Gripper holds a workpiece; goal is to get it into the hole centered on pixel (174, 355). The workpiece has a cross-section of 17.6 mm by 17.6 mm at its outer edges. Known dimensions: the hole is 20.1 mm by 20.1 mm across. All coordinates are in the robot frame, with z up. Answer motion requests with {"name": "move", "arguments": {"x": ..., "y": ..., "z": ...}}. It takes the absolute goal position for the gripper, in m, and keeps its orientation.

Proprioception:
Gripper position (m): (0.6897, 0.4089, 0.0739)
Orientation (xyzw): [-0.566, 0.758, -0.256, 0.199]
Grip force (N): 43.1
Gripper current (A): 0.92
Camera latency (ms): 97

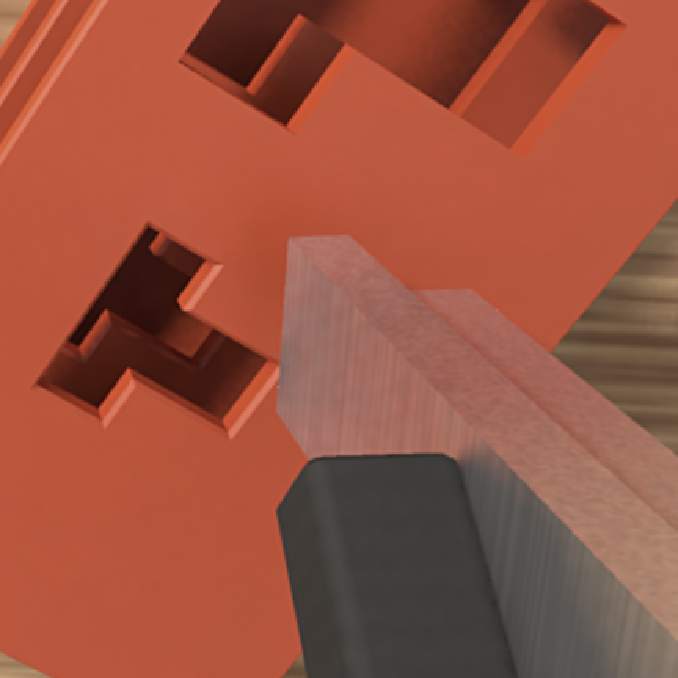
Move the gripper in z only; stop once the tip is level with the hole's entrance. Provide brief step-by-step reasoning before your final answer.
Now at (0.6897, 0.4089, 0.0739)
Move by (0.0000, 0.0000, -0.0075)
x: 0.6897 + 0.0000 = 0.6897
y: 0.4089 + 0.0000 = 0.4089
z: 0.0739 - 0.0075 = 0.0664
So: {"name": "move", "arguments": {"x": 0.6897, "y": 0.4089, "z": 0.0664}}
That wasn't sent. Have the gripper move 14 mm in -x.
{"name": "move", "arguments": {"x": 0.6757, "y": 0.4089, "z": 0.0739}}
